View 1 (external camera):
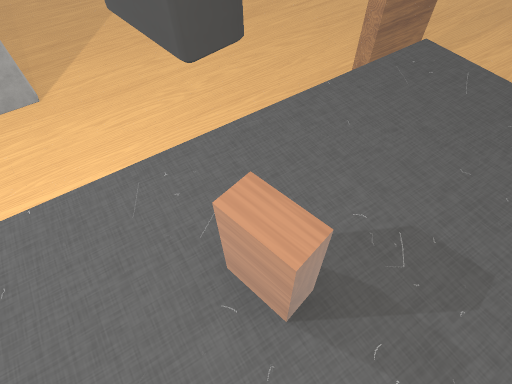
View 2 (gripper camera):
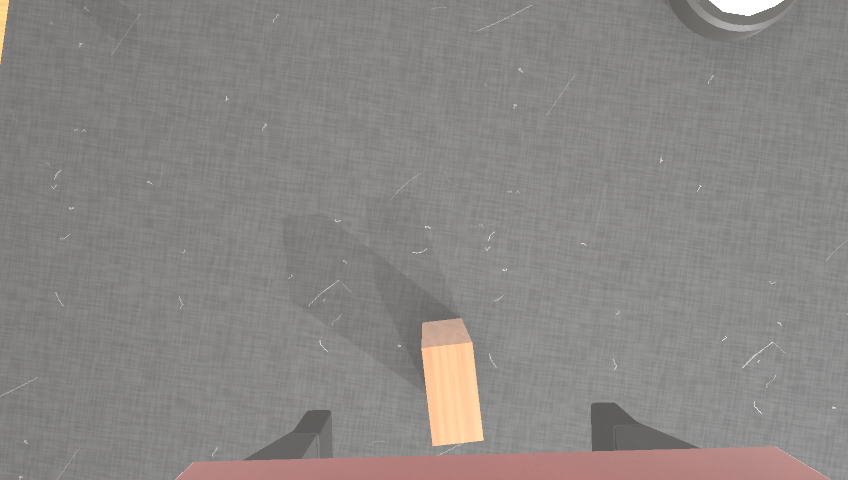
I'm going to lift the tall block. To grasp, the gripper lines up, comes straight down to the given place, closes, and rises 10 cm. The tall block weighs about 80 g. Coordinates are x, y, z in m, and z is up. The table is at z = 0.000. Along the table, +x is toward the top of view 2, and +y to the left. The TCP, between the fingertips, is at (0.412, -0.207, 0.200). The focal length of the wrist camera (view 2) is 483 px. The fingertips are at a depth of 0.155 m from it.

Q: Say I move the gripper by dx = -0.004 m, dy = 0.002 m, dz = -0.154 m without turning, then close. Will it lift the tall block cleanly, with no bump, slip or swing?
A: Yes.

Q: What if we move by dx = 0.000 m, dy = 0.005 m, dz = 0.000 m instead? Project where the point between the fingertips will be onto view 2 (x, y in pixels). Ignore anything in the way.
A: (446, 434)

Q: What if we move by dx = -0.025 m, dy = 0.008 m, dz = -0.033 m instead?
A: (435, 464)

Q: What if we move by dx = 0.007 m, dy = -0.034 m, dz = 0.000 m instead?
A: (567, 412)

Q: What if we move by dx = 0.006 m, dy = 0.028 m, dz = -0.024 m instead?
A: (381, 390)
